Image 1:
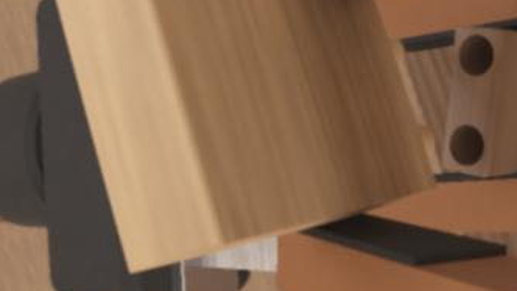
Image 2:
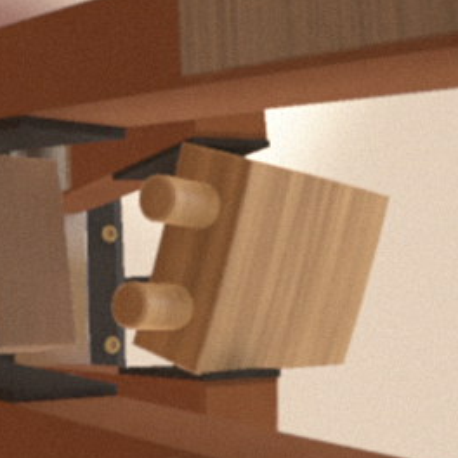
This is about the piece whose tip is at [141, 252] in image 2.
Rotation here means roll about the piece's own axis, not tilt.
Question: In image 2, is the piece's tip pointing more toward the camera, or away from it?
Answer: toward
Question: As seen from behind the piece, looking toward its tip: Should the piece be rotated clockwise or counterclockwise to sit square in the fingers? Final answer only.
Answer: clockwise
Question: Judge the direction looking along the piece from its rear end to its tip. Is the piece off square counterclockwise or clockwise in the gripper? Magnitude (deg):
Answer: counterclockwise, 20.4°
